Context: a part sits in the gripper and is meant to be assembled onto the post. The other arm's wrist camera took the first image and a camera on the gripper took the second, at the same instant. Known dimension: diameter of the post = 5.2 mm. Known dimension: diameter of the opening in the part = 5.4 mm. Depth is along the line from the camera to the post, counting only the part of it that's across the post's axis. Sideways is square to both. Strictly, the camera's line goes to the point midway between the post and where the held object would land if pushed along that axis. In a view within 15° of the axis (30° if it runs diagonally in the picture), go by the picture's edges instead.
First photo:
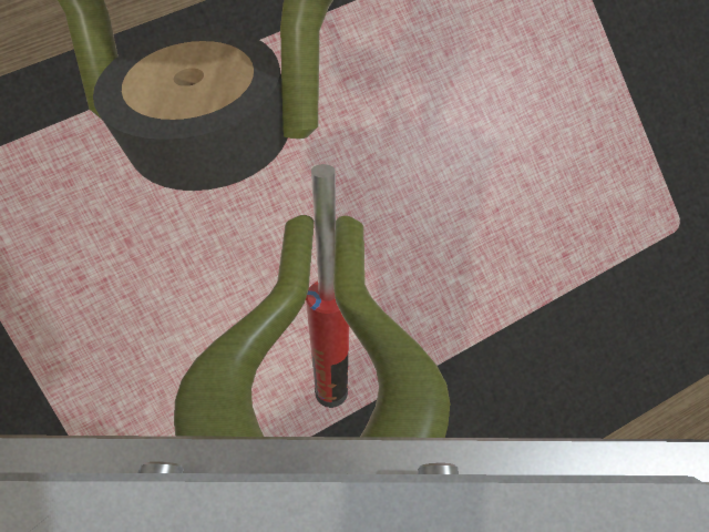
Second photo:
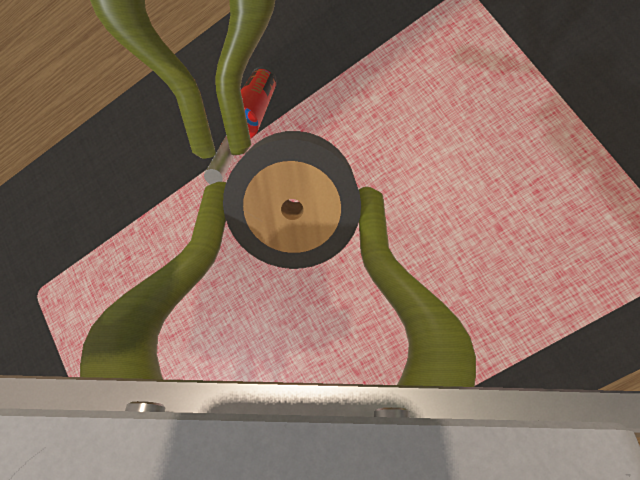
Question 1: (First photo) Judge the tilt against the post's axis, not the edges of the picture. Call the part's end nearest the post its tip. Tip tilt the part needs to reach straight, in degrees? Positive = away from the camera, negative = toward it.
-11°
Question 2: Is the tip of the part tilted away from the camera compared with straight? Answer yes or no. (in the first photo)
yes
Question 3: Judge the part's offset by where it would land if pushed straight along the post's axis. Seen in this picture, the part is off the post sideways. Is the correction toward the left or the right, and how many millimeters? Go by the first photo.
Toward the right, 21.8 mm
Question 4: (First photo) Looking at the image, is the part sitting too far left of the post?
Yes
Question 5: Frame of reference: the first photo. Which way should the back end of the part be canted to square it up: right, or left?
It should be canted right.
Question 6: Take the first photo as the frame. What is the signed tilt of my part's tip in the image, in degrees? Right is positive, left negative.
5°
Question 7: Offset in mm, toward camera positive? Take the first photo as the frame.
-9.1 mm
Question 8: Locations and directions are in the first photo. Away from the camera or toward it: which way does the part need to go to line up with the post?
toward
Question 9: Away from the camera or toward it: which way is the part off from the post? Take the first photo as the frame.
away
